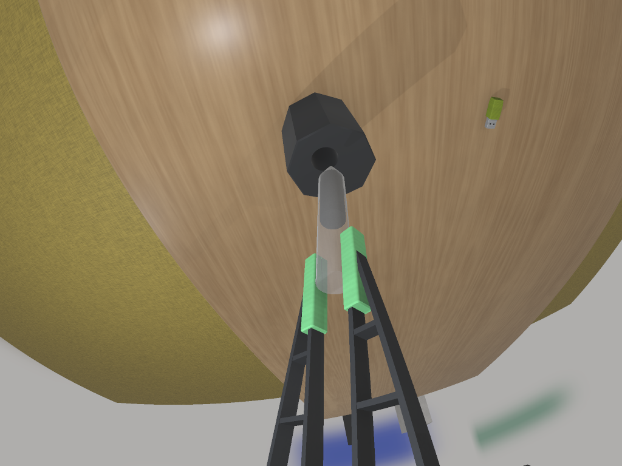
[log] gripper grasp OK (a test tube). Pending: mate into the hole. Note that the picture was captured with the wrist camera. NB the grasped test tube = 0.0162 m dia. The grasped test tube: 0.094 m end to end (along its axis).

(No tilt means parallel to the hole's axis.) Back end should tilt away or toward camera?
away
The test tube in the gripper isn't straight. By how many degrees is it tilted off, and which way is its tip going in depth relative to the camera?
6°, tip away from the camera
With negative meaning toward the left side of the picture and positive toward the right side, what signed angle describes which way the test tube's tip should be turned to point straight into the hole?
-9°
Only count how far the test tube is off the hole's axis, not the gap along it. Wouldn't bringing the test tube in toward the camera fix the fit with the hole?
Yes
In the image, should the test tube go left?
Yes
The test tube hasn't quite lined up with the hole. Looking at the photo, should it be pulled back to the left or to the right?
It should be pulled back to the left.
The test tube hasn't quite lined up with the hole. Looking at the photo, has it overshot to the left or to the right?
It has overshot to the right.
